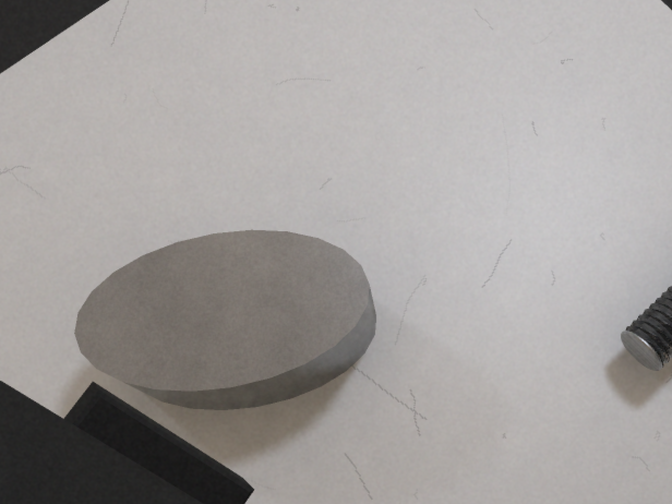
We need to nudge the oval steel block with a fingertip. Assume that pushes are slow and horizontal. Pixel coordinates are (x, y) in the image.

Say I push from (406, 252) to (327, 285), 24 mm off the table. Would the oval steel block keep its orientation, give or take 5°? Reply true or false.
true
